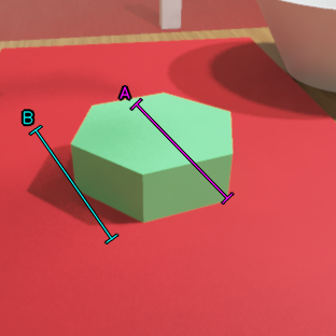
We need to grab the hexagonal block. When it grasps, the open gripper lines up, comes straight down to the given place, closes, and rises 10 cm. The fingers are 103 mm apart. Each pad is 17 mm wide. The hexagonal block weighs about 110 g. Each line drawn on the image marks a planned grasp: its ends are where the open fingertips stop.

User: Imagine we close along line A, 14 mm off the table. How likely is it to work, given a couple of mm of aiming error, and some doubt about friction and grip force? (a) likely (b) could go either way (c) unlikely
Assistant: a
